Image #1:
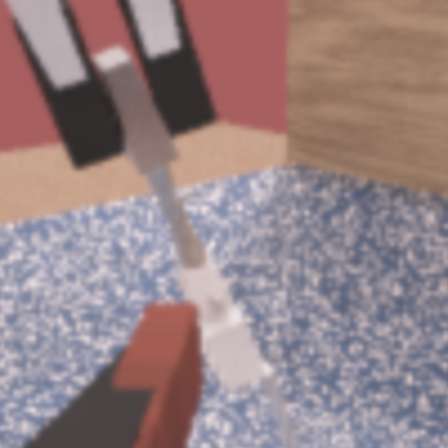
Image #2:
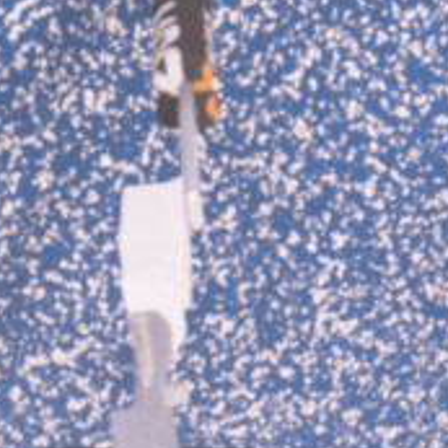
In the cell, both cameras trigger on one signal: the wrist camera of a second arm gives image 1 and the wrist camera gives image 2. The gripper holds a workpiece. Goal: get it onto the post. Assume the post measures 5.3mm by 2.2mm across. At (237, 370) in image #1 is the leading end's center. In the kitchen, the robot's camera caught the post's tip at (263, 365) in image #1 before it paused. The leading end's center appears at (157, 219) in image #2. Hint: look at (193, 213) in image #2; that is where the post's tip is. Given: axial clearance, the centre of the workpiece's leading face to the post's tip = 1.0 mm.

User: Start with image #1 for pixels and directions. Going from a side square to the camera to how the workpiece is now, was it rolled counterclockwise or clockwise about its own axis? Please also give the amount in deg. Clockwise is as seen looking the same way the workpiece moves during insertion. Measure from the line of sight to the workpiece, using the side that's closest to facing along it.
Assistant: Unclear from this view: probably between 0 deg and 34 deg counterclockwise. I'd look again from closer, or from another side.

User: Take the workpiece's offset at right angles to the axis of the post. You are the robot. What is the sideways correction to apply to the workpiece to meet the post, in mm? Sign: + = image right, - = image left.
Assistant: +4.6 mm

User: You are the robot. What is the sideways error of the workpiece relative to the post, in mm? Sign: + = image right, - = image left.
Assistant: -4.6 mm

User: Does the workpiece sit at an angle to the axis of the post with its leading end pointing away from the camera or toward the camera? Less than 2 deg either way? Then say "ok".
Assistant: away

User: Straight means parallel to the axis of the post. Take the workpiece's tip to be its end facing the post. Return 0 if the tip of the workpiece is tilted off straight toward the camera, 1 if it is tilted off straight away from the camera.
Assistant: 1

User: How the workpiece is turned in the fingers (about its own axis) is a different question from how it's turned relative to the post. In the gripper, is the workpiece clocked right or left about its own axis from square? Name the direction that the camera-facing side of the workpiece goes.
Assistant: right
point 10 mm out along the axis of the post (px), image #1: (246, 316)
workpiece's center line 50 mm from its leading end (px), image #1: (134, 114)
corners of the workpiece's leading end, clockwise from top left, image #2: (122, 186), (181, 180), (191, 251), (134, 256)
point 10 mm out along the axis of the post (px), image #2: (195, 249)
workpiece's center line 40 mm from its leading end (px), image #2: (149, 426)
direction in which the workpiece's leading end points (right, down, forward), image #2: [0.02, -0.71, 0.71]
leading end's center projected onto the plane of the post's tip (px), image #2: (157, 215)
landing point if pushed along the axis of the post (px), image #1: (239, 375)

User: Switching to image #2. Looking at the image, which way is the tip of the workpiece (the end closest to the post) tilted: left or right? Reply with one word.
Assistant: right

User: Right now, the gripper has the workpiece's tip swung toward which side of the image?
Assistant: Right
